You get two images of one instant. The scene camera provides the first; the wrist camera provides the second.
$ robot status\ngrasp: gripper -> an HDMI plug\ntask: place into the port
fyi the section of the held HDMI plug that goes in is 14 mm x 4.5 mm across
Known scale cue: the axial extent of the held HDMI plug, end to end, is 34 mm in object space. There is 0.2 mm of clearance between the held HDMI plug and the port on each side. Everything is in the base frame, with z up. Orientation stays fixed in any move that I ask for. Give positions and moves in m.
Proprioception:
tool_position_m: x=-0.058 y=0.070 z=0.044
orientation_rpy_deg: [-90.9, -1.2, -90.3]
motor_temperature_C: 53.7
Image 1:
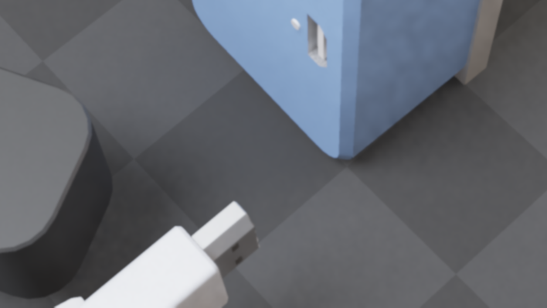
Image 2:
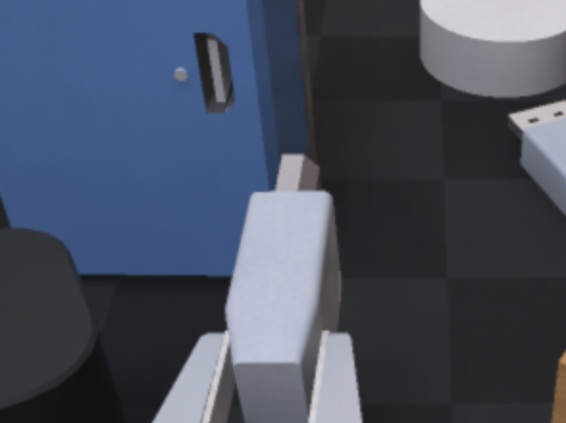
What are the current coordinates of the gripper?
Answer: x=-0.058 y=0.070 z=0.044
